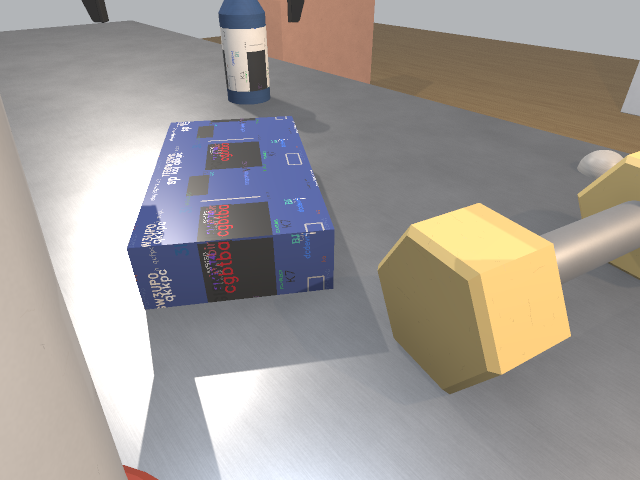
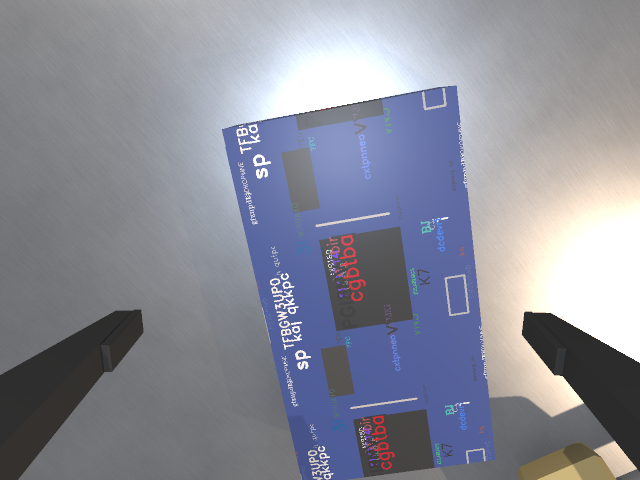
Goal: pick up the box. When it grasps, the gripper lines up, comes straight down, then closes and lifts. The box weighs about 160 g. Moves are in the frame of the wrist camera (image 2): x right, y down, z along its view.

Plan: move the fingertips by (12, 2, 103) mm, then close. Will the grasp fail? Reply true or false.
true

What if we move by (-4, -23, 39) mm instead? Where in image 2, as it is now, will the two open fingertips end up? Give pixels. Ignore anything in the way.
(169, 240) and (468, 241)

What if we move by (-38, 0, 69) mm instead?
(110, 294) and (366, 295)

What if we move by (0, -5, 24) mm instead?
(167, 294) and (493, 296)

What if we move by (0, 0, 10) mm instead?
(154, 316) and (509, 318)

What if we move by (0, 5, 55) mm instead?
(191, 310) and (466, 311)

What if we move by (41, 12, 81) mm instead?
(297, 318) and (541, 319)
